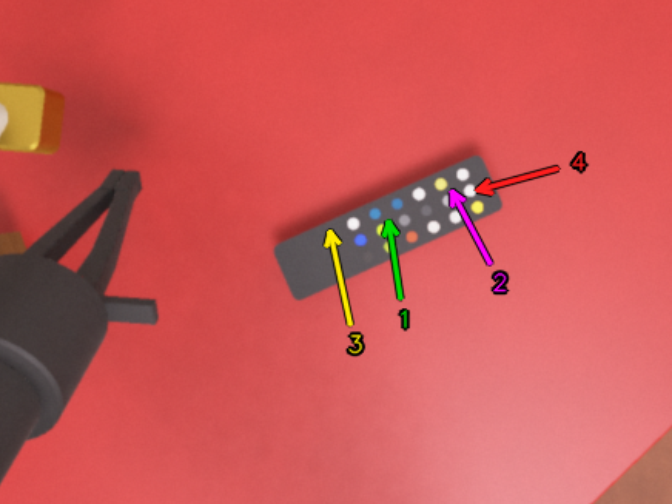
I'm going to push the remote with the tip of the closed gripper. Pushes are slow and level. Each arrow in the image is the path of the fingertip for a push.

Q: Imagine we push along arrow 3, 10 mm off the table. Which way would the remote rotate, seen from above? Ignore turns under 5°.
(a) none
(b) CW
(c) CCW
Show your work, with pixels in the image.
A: The push goes from (350, 323) to (330, 232).
In the image, it goes mostly up.
The center of mass is at (388, 227).
The push's line passes left of the center of mass.
Pushing up, left of the center of mass, turns it clockwise.
Answer: b
